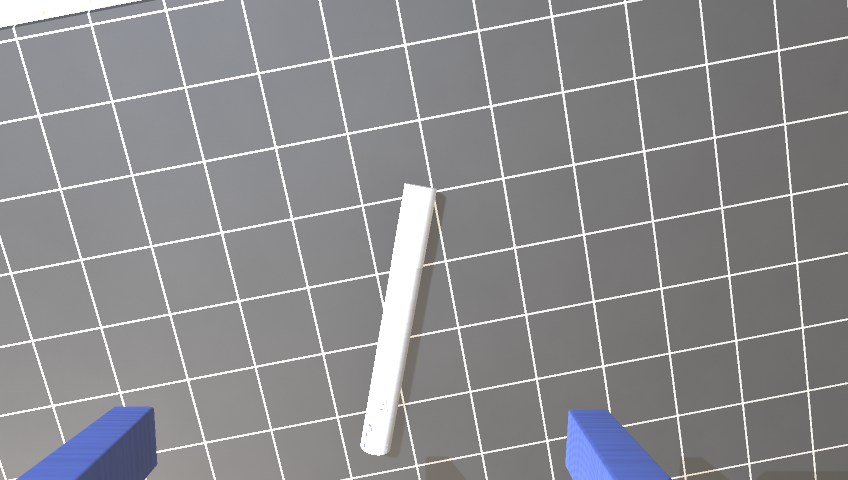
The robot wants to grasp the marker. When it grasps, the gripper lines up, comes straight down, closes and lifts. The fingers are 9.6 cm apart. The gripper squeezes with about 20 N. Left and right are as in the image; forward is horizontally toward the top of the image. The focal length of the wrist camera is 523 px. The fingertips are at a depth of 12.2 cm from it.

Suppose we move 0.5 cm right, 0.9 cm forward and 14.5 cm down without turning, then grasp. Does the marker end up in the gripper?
Yes

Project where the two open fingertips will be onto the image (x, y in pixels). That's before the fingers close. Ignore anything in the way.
(302, 271) and (492, 273)

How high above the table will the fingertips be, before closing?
0.8 cm
